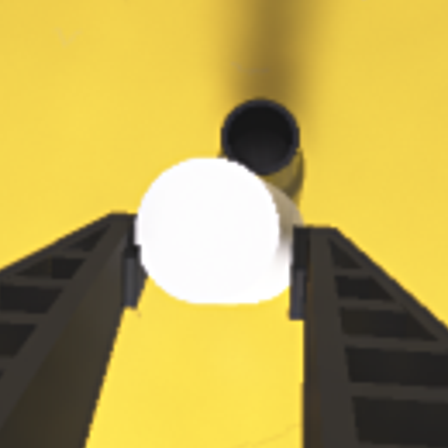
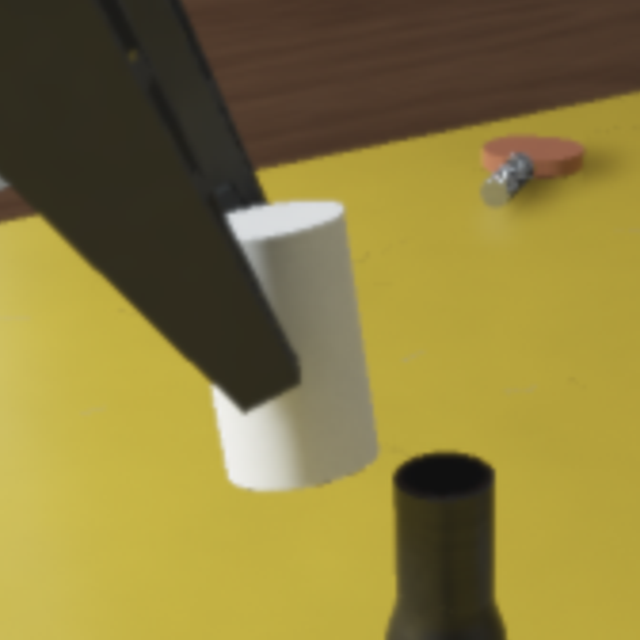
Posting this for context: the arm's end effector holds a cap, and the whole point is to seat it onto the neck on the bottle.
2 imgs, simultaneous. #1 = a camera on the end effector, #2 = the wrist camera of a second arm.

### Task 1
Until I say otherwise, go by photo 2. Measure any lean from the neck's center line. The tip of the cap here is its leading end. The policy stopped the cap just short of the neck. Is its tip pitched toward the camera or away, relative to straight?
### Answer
Its tip is pitched toward the camera.
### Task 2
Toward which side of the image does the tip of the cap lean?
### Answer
Right
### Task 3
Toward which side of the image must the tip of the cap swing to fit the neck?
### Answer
Left
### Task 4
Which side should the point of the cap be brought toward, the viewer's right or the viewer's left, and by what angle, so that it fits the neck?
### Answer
The viewer's left, 6°
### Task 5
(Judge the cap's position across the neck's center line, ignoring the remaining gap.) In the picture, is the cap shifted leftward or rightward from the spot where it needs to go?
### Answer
It's shifted leftward.
